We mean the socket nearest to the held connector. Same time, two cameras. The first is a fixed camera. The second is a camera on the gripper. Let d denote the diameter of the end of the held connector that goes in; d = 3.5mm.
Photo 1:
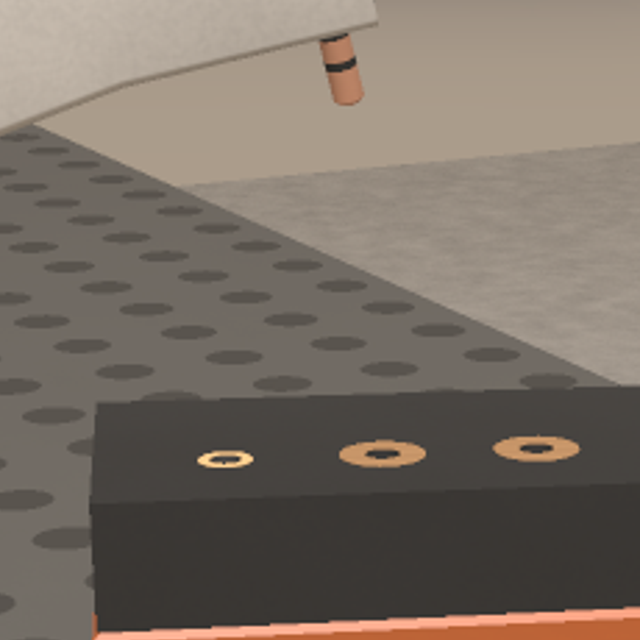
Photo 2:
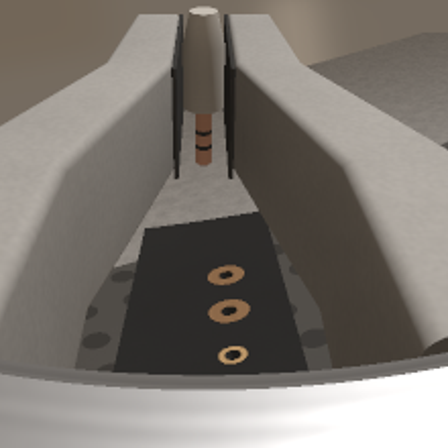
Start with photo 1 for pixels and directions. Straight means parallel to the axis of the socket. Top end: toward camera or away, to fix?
away
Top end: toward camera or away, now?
toward
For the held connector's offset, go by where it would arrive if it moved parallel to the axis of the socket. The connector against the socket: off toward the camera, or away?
toward the camera
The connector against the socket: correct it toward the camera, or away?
away
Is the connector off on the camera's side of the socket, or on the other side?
the camera's side
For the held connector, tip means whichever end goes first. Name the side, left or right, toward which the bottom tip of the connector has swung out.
right
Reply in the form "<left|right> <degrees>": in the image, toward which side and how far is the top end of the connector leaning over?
left 12
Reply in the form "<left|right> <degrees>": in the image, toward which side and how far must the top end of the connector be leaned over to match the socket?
right 12
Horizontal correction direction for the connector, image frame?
right
